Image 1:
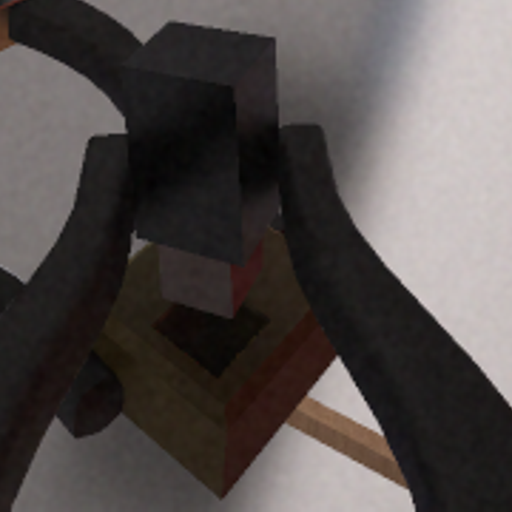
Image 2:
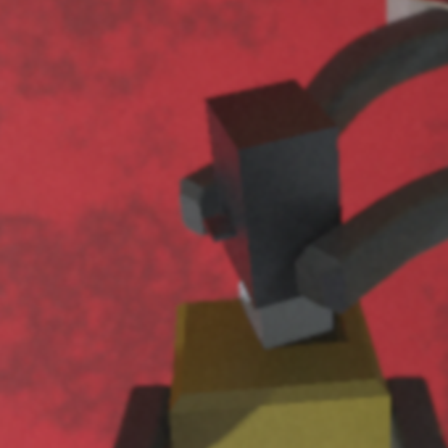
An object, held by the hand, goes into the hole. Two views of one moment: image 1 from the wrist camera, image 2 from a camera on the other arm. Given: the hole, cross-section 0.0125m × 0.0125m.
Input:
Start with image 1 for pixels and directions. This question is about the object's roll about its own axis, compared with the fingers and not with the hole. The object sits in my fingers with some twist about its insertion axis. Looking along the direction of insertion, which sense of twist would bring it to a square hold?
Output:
Counterclockwise

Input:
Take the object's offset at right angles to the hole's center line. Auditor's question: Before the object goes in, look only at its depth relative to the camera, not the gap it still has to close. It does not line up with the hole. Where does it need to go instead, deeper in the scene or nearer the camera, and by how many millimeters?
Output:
Nearer the camera, 5 mm

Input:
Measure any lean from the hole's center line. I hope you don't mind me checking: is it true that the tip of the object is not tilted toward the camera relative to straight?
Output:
No

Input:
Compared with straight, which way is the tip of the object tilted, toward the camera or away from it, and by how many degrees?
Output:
Toward the camera, 8°

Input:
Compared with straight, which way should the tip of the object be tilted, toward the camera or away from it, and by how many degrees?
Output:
Away from the camera, 8°

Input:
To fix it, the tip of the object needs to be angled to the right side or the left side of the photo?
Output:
It needs to be angled to the left side.

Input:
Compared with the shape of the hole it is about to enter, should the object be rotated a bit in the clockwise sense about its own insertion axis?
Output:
Yes
